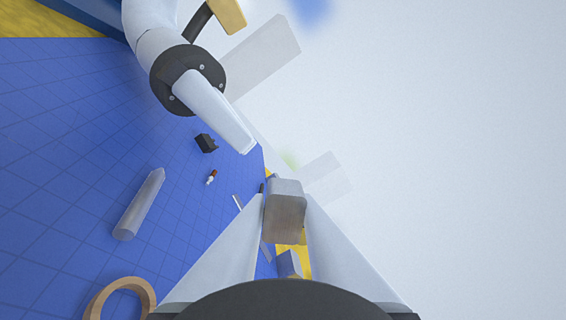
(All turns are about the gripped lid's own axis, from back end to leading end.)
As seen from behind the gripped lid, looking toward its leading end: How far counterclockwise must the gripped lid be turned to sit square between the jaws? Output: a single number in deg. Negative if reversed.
8
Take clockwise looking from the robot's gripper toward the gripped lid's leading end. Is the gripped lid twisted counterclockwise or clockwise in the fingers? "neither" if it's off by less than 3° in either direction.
clockwise
